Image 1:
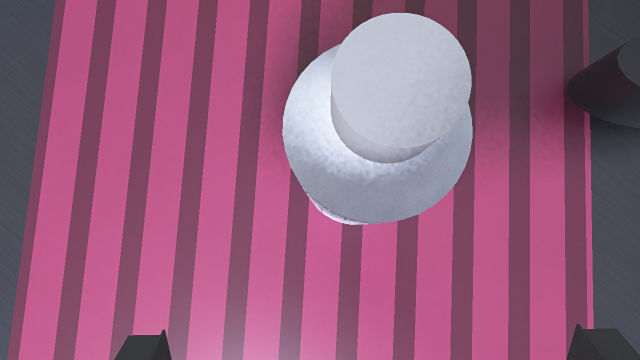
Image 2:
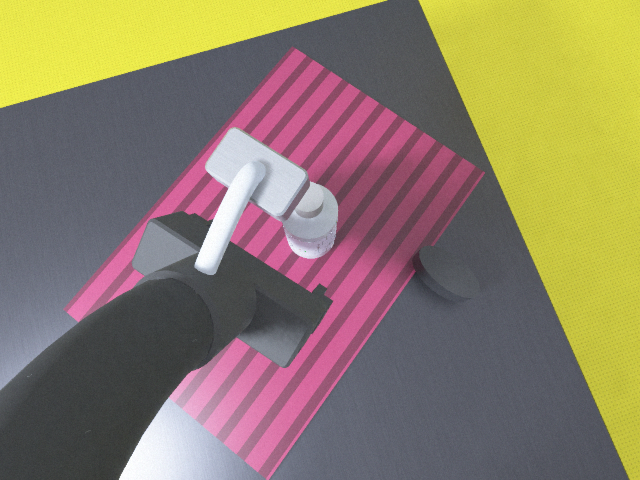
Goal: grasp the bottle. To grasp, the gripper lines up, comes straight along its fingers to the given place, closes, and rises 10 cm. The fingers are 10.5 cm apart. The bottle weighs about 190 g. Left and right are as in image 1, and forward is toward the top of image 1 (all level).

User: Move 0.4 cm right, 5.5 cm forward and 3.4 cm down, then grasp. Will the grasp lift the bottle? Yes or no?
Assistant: Yes

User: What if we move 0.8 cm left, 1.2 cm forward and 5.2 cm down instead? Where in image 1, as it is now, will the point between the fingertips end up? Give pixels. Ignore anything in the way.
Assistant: (335, 281)

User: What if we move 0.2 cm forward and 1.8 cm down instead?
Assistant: (362, 330)

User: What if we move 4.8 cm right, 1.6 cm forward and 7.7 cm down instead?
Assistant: (457, 266)

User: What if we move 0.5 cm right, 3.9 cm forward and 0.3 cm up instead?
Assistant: (386, 206)

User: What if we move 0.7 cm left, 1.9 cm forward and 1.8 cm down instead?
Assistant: (338, 272)

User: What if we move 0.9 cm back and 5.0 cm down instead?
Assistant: (356, 340)

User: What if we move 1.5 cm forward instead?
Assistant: (367, 296)

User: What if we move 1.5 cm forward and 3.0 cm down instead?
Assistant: (359, 280)
